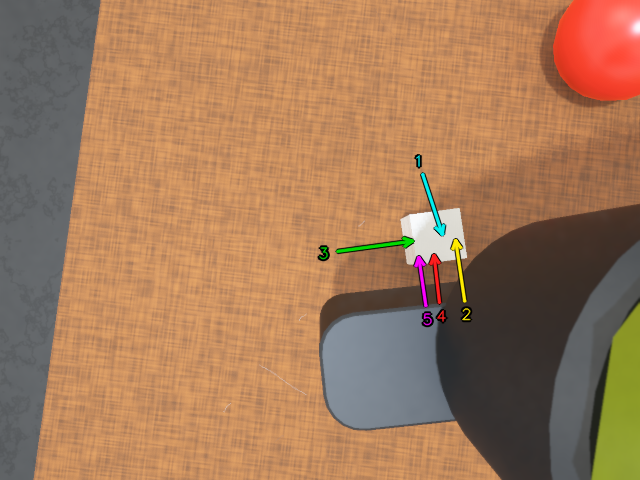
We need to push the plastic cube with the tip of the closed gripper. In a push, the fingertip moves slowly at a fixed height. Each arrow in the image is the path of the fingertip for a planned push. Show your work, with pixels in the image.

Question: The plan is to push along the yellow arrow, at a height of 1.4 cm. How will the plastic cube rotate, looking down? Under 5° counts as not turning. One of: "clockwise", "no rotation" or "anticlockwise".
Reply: Center of mass: (431, 237)
Path: (464, 301) to (455, 240)
Looking along the push, its line passes 1.1 cm right of the center of mass.
Pushing on the right turns it counterclockwise.
Answer: anticlockwise
